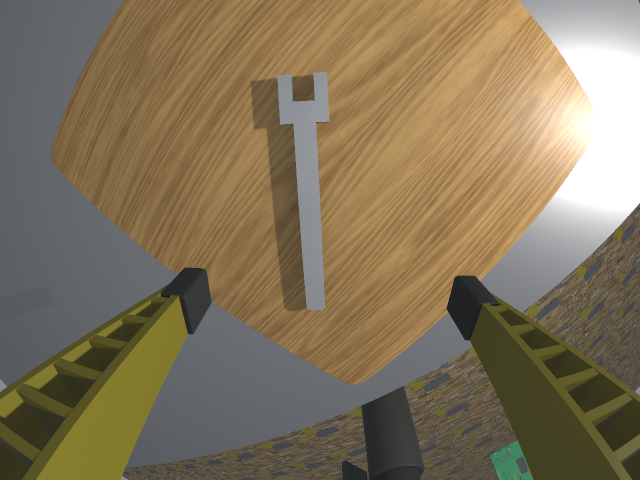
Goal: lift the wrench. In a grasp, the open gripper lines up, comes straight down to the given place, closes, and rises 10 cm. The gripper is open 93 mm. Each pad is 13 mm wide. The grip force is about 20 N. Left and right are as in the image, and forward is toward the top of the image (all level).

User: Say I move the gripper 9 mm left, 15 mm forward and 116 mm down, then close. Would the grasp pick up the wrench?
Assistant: Yes.

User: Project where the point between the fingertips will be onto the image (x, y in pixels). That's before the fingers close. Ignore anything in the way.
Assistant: (315, 189)
